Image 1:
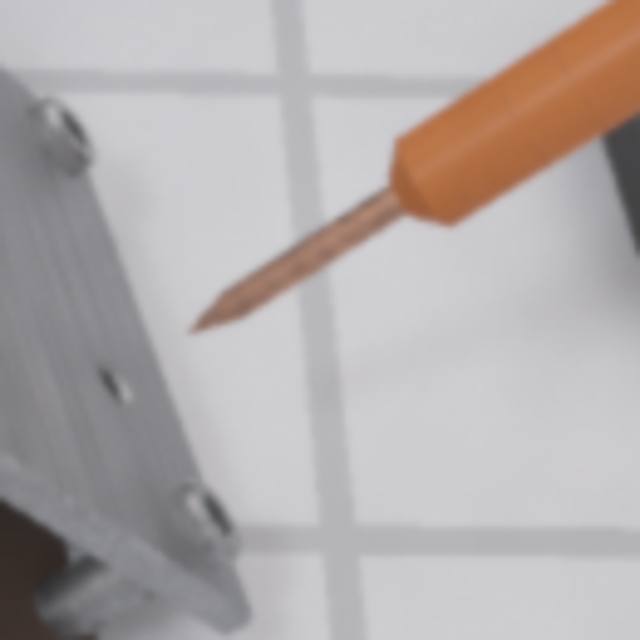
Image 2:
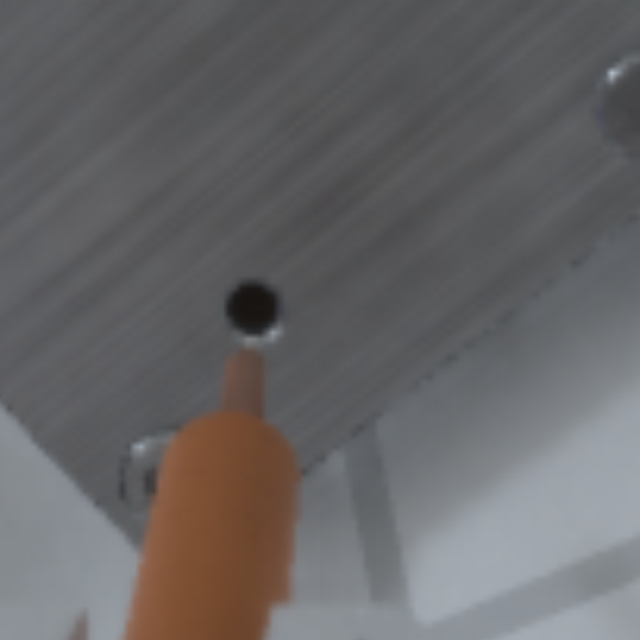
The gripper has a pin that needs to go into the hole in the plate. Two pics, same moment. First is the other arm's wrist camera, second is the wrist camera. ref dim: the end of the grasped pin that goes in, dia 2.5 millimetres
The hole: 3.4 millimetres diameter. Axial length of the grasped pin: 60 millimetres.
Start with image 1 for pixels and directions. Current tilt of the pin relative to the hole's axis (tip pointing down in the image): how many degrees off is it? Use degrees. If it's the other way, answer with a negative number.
0

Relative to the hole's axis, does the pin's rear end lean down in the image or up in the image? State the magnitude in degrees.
0°

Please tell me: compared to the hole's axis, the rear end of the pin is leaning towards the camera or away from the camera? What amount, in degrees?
Away, 1°

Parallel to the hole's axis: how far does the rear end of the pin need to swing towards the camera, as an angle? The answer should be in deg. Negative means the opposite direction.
1
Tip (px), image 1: [189, 332]
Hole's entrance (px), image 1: [113, 382]
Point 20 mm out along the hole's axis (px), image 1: [351, 228]
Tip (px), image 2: [249, 347]
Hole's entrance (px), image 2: [252, 312]
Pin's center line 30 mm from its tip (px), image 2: [216, 569]
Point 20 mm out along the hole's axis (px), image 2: [230, 432]
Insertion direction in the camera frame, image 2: [0.00, -0.40, 0.92]
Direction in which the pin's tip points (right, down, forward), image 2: [-0.01, -0.40, 0.91]
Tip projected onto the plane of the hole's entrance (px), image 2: [256, 312]
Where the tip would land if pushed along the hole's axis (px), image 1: [114, 381]
